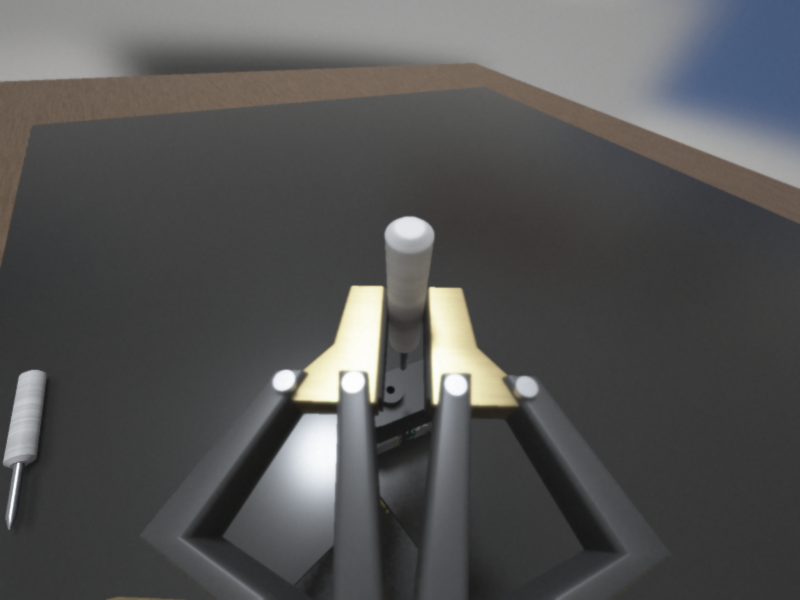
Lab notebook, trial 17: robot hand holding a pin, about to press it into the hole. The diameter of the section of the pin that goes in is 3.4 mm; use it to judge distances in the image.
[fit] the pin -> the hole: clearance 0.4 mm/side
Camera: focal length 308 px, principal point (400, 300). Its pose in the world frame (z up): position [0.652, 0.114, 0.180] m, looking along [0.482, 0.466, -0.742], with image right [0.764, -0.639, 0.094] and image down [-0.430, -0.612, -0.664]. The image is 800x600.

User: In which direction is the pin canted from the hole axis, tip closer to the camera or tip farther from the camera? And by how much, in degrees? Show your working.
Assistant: If it were straight, the pin would be seen about 30° from end-on
It's seen about 20° from end-on
Its rear end leans 30 - 20 = 10° closer to the camera, so its tip points farther from the camera
Final answer: 10° farther
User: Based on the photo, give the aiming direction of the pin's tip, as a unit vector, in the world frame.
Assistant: [0.17, 0.07, -0.98]
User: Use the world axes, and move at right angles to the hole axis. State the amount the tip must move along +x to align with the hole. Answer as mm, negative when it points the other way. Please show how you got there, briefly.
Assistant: Move right ≈ -3.8 mm, along [0.66, -0.75, 0.00]
Move farther from the camera ≈ -0.1 mm, along [0.75, 0.66, 0.00]
x: -3.8 × 0.66 + -0.1 × 0.75 = -2.6 mm
Final answer: -2.6
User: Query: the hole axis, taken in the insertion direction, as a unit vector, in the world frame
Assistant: [0.00, 0.00, -1.00]
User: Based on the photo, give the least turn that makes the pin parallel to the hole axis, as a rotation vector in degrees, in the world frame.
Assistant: [-4, 10, 0]
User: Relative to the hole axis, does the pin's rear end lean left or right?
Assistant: Left
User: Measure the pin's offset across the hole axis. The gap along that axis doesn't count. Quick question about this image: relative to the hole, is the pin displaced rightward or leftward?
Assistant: It's displaced rightward.
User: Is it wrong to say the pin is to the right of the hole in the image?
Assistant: No
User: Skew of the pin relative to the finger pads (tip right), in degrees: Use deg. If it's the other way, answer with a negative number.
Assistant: -1
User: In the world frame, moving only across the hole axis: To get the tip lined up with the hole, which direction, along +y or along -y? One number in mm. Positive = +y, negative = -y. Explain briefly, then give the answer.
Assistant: Move right ≈ -3.8 mm, along [0.66, -0.75, 0.00]
Move farther from the camera ≈ -0.1 mm, along [0.75, 0.66, 0.00]
y: -3.8 × -0.75 + -0.1 × 0.66 = 2.8 mm
Final answer: 2.8
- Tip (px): (402, 370)
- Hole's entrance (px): (390, 389)
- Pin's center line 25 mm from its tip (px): (404, 345)
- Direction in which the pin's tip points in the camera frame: [-0.01, 0.54, 0.84]
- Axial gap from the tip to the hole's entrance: 20.0 mm
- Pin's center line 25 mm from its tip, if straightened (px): (409, 336)
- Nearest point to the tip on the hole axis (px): (393, 368)
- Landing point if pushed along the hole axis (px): (398, 391)
